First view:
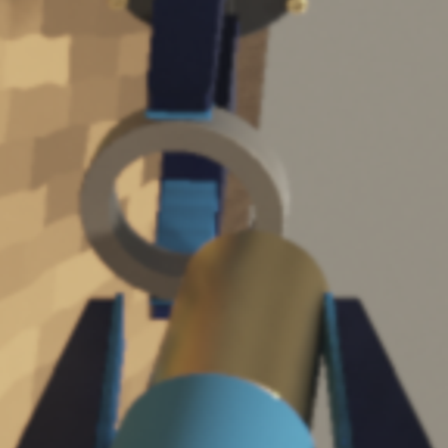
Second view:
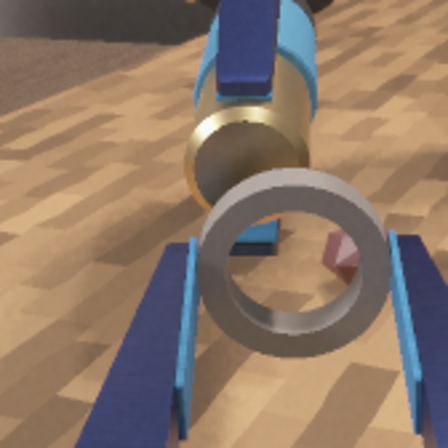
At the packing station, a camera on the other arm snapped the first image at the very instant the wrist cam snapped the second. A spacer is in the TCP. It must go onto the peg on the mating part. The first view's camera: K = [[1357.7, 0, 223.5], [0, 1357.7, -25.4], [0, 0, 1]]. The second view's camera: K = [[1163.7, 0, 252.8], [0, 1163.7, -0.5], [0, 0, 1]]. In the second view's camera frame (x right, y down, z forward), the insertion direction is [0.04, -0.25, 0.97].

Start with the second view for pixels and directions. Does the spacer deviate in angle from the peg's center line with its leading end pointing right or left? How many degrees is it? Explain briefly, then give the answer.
Leading end at (293, 253)
10 mm back along its center line: (294, 282)
If it were straight, that would be at (292, 280)
The difference has a component of 1.8 px right
At about 5.92 px/mm, that's 1.8 / 5.92 = 0.3 mm
Its tail end leans asin(0.3 / 10) = 2° that way, so its leading end points left
Answer: 2 degrees left
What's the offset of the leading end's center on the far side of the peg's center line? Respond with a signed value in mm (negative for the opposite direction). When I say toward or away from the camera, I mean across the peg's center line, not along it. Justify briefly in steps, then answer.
The second view: leading end at (293, 253), peg at (246, 170)
The first view: leading end at (181, 215), peg at (257, 288)
Let g be the gap along the axis, d the offset away from the second view's camera, and s the offset to the right in the second view
s ≈ 9.3 mm
In the second view it looks 13.4 mm out along the axis: 0.39 g + 0.92 d - 0.05 s = 13.4
In the first view it looks 8.1 mm out along the axis: 0.56 g - 0.23 d + 0.8 s = 8.1
Solving: g = 6.3 mm, d = 12.4 mm
Answer: 12.4
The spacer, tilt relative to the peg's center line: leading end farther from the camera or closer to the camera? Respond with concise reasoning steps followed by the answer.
Leading end at (293, 253)
10 mm back along its center line: (294, 282)
If it were straight, that would be at (292, 280)
The difference has a component of 2.1 px farther from the camera
At about 5.37 px/mm, that's 2.1 / 5.37 = 0.4 mm
Its tail end leans asin(0.4 / 10) = 2° that way, so its leading end points closer to the camera
Answer: closer
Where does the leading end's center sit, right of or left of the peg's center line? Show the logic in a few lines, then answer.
Leading end at (293, 253), peg at (246, 170)
Gap along the axis ≈ 6.3 mm
Pushed straight on, it lands at (293, 237)
Its miss has a component of 51.2 px right
Scale that way ≈ 5.51 px/mm
Offset = 51.2 / 5.51 = 9.3 mm
Answer: right
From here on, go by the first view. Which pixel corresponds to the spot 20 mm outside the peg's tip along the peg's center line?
(273, 223)
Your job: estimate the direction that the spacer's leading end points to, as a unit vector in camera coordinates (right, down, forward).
[-0.12, 0.37, -0.92]
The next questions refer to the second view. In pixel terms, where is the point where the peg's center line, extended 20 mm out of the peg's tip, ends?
(240, 218)
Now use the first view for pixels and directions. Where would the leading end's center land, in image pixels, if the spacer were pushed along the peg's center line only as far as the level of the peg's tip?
(173, 236)
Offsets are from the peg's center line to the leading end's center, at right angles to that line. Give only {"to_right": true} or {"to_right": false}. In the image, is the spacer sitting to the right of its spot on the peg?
{"to_right": false}
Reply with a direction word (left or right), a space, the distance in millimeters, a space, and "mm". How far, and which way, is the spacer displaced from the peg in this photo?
left 14.9 mm
